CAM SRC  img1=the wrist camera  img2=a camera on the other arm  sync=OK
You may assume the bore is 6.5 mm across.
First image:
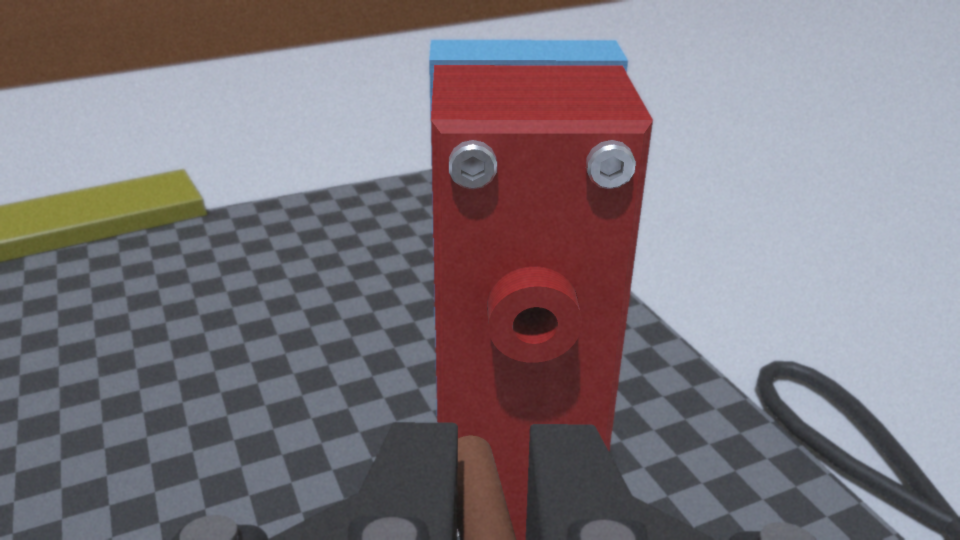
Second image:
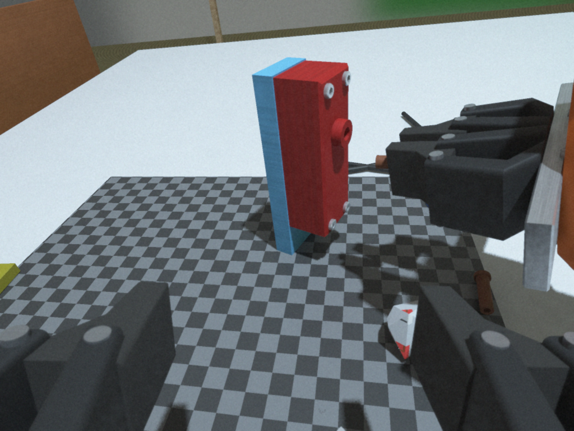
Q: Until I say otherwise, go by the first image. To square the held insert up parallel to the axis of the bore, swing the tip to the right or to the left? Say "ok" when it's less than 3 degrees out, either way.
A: Right
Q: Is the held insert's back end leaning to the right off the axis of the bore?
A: Yes
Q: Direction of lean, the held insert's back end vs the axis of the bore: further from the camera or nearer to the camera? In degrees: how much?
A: Nearer, 6 degrees
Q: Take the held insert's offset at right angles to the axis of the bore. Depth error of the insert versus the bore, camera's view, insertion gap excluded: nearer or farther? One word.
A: farther
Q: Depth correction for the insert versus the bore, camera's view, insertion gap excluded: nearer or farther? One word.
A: nearer
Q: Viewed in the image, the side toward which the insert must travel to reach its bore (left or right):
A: Right
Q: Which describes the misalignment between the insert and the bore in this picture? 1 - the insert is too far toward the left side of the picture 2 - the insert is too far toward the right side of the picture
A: 1
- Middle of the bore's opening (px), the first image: [535, 325]
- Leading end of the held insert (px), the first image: [468, 455]
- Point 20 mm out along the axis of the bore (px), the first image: [549, 422]
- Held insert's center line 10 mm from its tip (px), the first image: [480, 509]
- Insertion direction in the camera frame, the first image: [-0.03, -0.53, 0.85]
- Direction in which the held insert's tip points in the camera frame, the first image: [-0.16, -0.42, 0.89]
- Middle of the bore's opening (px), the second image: [346, 133]
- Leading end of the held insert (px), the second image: [376, 161]
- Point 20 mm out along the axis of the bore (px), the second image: [387, 140]
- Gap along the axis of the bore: 19 mm
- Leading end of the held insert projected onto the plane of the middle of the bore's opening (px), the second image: [338, 154]
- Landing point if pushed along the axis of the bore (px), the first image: [466, 361]
